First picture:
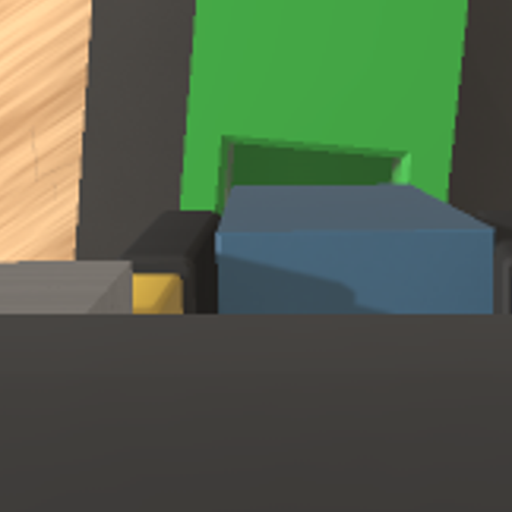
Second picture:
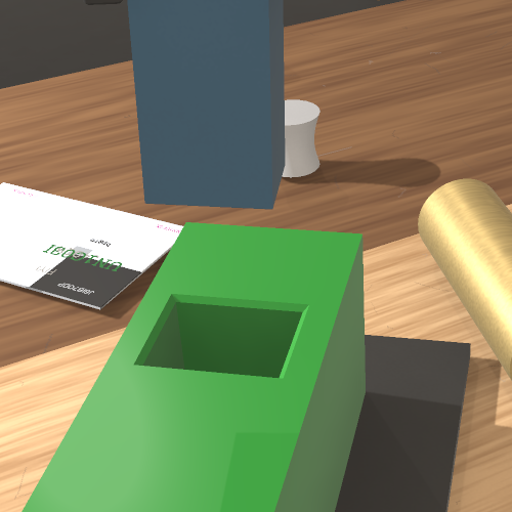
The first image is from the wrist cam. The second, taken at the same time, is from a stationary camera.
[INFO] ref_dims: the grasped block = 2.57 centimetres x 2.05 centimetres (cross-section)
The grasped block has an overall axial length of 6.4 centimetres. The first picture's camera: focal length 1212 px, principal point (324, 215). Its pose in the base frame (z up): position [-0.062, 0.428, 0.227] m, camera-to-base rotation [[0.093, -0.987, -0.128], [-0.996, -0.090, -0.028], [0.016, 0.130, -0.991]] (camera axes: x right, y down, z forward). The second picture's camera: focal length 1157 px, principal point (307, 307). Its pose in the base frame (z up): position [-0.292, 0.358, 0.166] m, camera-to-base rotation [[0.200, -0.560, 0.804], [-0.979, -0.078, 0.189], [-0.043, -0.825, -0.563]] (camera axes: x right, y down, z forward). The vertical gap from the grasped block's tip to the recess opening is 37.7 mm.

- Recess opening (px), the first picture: (309, 222)
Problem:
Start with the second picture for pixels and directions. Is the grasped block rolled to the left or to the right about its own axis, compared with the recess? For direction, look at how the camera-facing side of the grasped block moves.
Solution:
Right
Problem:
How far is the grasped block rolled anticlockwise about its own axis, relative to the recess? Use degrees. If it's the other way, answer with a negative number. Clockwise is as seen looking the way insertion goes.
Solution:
5.7
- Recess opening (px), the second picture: (224, 333)
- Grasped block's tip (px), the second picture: (217, 184)
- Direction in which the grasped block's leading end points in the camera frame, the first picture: [-0.05, -0.09, 0.99]
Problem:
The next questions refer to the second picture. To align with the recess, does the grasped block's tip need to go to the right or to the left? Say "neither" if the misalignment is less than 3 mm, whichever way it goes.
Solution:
neither
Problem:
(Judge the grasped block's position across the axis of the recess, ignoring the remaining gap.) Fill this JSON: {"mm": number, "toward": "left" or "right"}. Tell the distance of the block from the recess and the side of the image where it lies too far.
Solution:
{"mm": 1.7, "toward": "right"}
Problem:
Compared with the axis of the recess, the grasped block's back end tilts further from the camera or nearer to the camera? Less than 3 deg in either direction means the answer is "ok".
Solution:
ok
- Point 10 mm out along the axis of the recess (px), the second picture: (220, 296)
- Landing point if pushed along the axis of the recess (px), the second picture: (231, 333)
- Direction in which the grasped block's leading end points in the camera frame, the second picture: [0.00, 0.84, 0.54]
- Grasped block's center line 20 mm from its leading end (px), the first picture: (330, 274)
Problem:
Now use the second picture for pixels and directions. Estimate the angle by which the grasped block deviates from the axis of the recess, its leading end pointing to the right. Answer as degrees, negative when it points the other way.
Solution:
-2.6
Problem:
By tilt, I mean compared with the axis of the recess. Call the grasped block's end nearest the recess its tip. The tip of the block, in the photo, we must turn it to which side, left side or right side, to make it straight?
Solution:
right
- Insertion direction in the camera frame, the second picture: [0.04, 0.83, 0.56]
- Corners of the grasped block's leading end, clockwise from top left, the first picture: (232, 186), (410, 184), (410, 322), (234, 325)
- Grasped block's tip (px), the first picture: (322, 255)
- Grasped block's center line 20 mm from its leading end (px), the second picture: (212, 92)
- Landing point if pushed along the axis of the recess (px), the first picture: (319, 220)
